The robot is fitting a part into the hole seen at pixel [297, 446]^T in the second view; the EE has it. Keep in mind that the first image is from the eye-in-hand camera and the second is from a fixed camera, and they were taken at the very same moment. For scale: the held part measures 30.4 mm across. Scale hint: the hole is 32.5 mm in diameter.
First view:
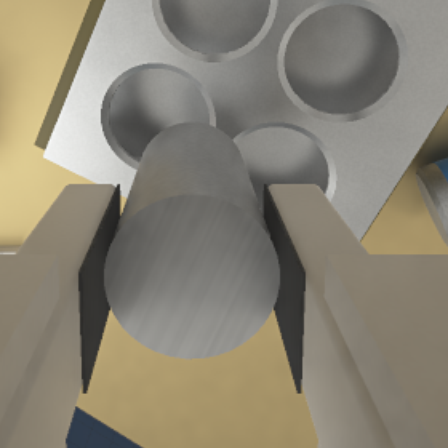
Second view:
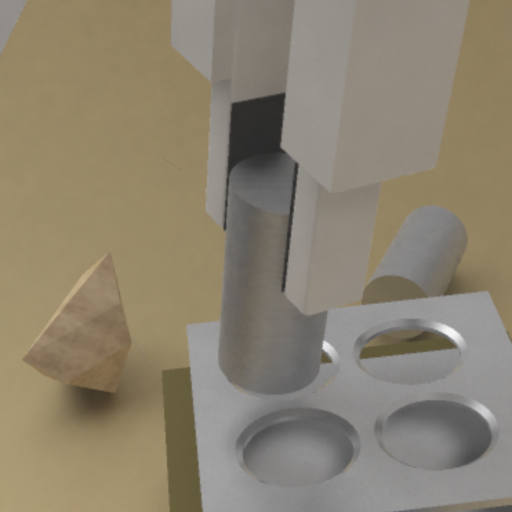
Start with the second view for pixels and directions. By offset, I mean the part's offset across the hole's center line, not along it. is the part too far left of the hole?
yes
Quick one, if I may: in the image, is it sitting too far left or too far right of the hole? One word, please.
left
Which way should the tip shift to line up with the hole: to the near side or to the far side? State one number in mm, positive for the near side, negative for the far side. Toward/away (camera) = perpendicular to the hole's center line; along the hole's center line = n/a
24.3
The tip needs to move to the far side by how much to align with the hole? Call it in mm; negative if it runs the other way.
-24.3
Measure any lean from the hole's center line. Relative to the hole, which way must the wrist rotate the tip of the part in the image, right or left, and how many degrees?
Right, 9 degrees
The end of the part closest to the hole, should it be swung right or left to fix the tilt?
It should be swung right.
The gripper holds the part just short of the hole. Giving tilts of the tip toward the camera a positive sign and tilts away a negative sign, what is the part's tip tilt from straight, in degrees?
-4°
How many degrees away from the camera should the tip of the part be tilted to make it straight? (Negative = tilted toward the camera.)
-4°
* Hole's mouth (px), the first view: (275, 178)
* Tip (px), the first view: (191, 173)
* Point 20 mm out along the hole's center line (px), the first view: (277, 207)
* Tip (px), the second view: (269, 361)
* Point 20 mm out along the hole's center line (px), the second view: (293, 390)
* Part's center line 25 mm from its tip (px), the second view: (276, 292)
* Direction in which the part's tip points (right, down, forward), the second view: [-0.11, 0.70, 0.71]
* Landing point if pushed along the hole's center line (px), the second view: (272, 397)
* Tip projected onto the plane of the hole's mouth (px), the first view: (197, 156)
